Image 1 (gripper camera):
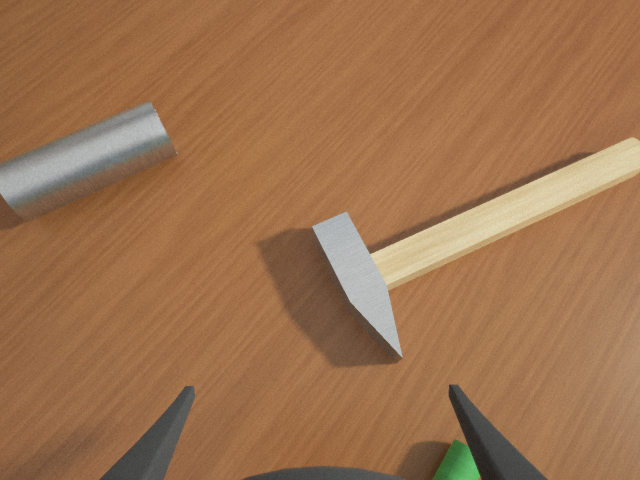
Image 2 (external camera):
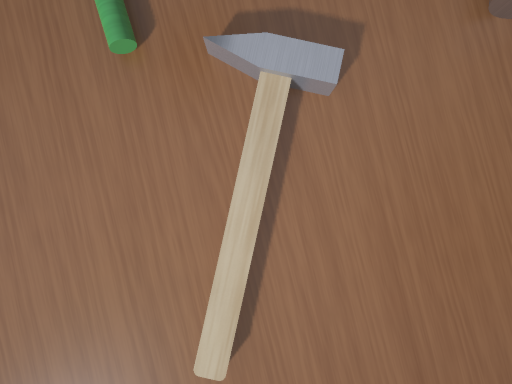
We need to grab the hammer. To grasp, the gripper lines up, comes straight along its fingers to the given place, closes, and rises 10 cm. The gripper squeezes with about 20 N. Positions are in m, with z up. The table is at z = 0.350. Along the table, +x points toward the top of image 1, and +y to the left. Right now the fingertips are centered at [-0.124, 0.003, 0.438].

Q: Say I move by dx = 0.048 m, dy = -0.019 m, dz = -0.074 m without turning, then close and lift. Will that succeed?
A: Yes

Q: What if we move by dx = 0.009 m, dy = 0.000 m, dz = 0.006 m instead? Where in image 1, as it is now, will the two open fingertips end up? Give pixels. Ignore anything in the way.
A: [192, 360] and [450, 358]

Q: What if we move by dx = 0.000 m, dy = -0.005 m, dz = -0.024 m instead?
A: [226, 396] and [446, 394]

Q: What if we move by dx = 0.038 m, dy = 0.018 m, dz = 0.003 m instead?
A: [150, 273] and [385, 272]
